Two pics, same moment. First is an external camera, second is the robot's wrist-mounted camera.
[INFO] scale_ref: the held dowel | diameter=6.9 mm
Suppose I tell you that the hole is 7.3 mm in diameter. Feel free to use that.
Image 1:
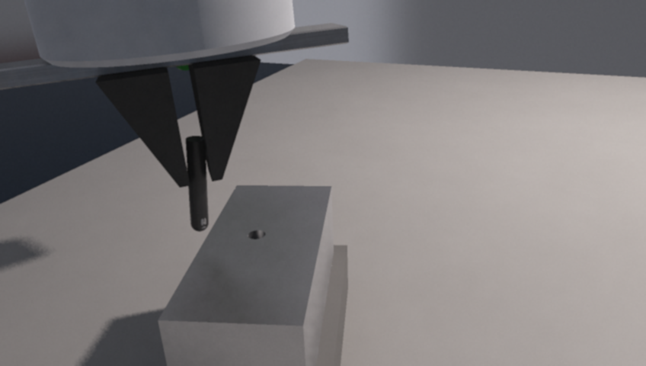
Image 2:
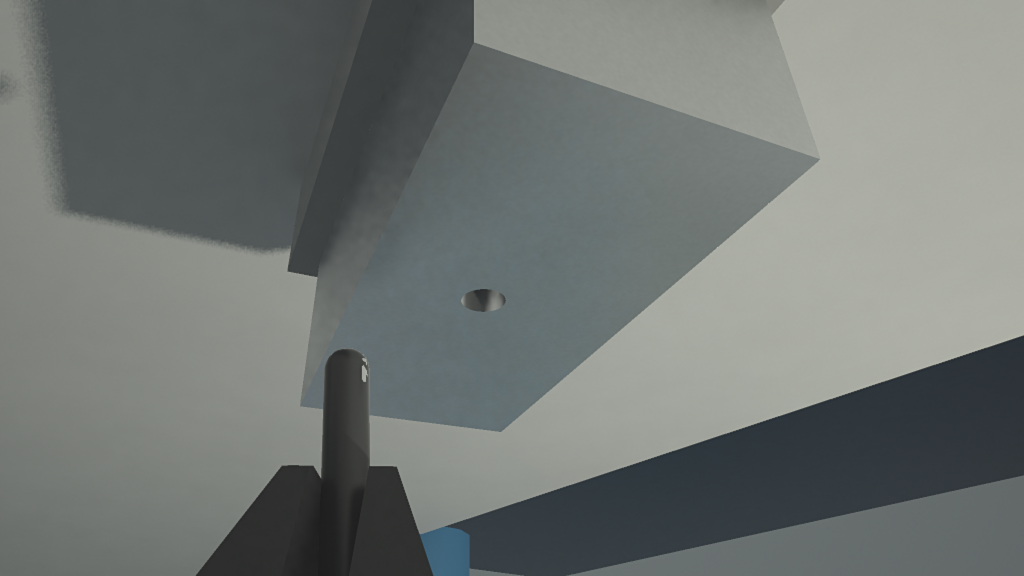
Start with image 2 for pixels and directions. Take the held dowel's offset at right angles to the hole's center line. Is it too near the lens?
No

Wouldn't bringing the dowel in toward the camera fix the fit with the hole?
Yes

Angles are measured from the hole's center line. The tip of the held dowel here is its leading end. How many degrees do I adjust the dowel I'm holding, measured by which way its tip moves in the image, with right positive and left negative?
5°

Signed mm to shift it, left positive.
-21 mm

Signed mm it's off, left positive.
21 mm
